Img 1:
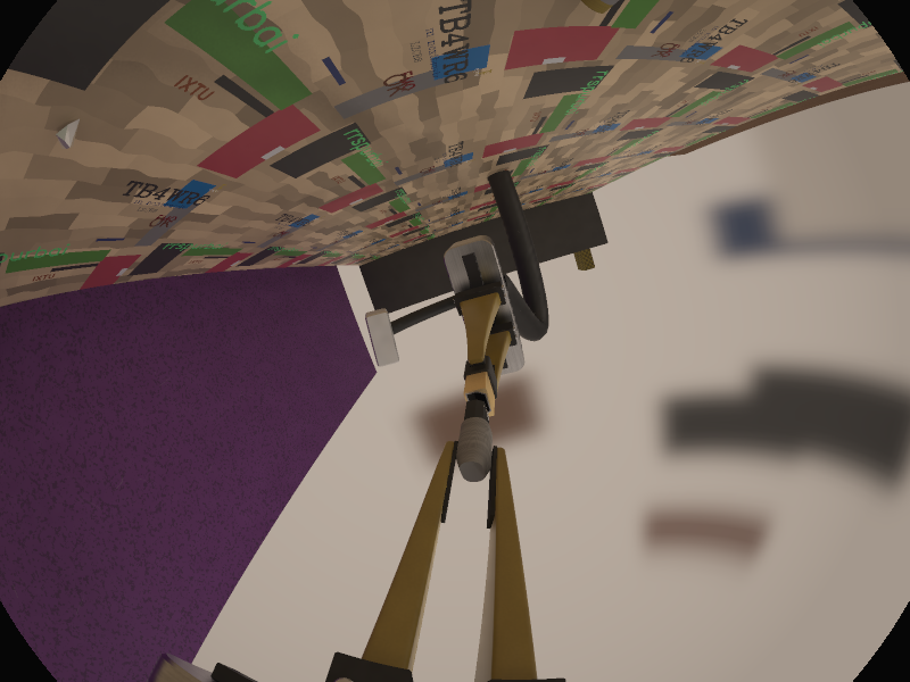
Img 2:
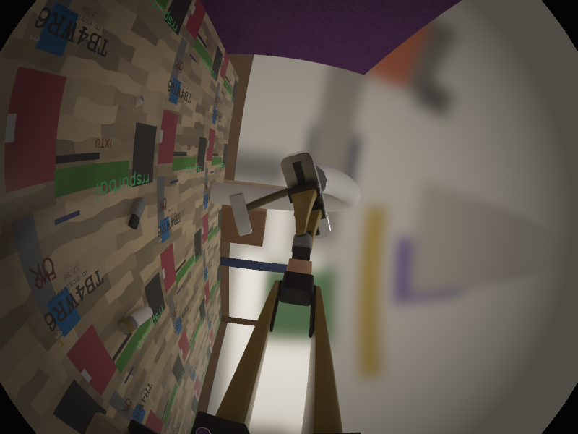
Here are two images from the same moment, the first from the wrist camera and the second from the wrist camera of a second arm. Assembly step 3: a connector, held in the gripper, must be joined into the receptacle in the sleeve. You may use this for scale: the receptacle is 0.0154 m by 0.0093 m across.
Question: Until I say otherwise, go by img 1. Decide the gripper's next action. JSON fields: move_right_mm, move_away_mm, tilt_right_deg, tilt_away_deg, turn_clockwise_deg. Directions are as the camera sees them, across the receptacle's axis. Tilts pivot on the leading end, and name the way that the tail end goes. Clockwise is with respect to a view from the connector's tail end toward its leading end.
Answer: {"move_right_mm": -0.1, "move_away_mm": 0.0, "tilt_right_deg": 0, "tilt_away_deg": 0, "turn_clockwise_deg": 0}
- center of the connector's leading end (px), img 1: [478, 410]
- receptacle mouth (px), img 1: [479, 404]
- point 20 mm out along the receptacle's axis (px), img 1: [477, 427]
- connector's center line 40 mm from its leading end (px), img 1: [473, 465]
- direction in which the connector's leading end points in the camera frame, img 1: [0.12, -0.41, 0.91]
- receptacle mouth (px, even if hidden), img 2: [299, 265]
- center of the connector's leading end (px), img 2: [300, 261]
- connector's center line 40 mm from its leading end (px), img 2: [302, 237]
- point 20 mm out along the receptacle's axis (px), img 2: [301, 252]
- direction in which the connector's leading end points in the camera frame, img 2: [-0.11, 0.41, -0.91]
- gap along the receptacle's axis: 6 mm
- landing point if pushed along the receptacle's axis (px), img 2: [299, 266]
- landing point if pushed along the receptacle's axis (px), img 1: [479, 404]

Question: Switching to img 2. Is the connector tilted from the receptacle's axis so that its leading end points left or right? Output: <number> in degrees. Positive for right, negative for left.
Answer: 0
